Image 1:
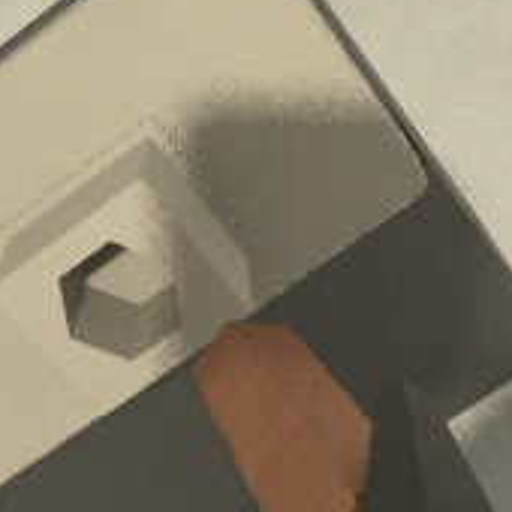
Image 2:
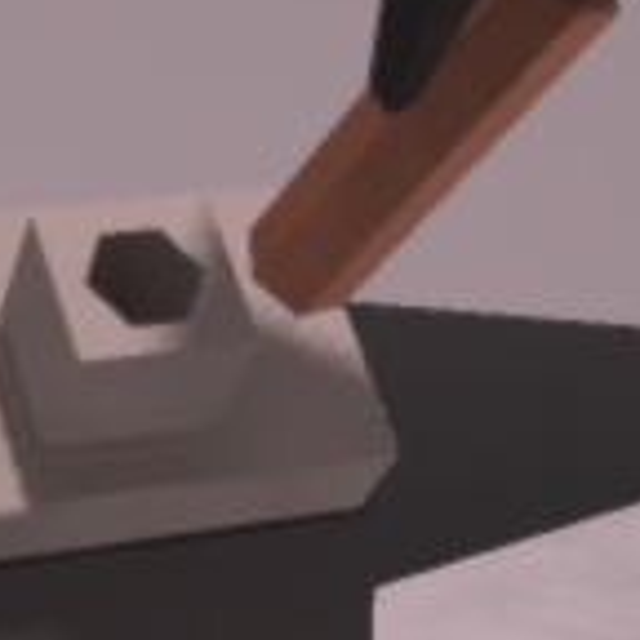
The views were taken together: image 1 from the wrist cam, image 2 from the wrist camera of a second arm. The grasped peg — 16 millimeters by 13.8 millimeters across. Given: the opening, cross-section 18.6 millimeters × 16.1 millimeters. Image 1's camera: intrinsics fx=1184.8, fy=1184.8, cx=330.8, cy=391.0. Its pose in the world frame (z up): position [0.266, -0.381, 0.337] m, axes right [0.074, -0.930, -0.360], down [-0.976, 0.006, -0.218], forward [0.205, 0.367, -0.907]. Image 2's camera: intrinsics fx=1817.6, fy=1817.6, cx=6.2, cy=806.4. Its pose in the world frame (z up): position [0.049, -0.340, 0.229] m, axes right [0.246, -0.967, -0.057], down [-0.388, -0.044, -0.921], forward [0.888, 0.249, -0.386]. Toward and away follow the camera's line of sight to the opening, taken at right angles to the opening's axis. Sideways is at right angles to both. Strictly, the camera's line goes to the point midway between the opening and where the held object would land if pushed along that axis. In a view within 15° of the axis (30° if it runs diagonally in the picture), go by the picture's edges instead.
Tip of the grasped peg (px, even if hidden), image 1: [249, 371]
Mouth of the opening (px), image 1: [121, 302]
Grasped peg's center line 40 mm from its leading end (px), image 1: [336, 500]
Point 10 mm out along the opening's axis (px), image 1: [116, 331]
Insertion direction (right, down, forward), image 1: [-0.09, -0.45, 0.89]
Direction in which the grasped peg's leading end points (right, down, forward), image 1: [-0.28, -0.34, 0.90]
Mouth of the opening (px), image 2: [145, 277]
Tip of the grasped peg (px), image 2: [292, 272]
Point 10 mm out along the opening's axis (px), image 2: [165, 231]
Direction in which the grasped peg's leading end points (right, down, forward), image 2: [-0.41, 0.37, 0.83]
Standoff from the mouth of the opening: 16.4 mm
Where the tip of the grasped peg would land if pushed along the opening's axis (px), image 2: [252, 345]
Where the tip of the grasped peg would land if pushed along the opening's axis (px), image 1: [246, 322]
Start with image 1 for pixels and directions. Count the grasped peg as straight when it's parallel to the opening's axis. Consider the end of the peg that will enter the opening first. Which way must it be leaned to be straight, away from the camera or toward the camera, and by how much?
Toward the camera, 7°
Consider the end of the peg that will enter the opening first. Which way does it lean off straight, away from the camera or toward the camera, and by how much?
Away from the camera, 7°
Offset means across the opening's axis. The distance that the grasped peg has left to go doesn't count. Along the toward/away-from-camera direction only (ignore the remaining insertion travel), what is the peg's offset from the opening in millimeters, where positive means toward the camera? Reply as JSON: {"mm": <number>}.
{"mm": -1.8}
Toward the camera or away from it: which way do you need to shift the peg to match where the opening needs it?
Toward
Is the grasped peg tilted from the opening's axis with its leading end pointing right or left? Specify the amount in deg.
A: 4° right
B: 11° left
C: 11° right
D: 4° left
B
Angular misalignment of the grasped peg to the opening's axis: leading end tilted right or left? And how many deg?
Left, 11°
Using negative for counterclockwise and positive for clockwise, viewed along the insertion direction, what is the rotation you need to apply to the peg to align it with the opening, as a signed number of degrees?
+14°
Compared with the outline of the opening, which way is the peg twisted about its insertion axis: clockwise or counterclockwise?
It's twisted counterclockwise.
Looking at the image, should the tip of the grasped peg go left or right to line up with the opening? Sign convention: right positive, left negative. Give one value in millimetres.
-17.8
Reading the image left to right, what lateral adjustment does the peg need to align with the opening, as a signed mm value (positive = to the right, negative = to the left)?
-17.8 mm
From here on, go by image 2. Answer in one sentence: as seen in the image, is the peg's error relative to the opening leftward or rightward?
Its error is rightward.
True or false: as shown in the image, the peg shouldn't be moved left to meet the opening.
False
